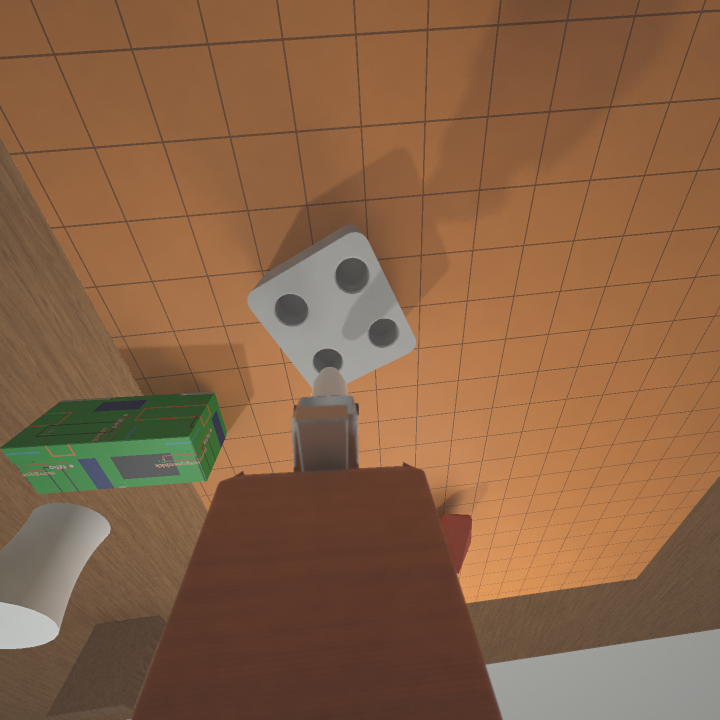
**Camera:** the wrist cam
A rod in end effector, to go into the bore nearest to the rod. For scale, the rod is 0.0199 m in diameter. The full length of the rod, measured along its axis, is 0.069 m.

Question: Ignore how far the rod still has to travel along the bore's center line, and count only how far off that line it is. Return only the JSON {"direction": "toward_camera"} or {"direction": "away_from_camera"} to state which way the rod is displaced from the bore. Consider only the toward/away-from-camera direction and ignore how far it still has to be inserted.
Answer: {"direction": "toward_camera"}
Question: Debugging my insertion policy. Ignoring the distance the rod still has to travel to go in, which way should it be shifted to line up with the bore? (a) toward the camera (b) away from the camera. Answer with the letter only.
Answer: b
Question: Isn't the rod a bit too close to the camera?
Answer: Yes
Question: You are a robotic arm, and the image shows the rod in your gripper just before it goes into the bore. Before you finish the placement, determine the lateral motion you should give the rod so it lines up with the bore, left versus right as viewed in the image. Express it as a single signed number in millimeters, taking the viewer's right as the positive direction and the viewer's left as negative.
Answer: -1.4 mm
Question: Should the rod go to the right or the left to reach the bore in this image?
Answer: The left
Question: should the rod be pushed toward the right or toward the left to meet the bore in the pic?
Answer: toward the left
